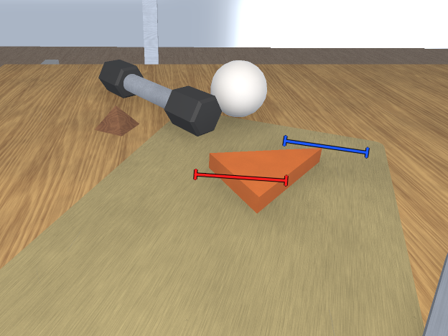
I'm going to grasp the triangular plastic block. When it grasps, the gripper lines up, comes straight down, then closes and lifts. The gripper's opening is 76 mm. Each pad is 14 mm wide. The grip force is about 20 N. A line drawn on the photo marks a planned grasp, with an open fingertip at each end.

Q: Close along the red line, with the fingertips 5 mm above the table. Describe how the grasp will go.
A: A finger hits the triangular plastic block on the way in.
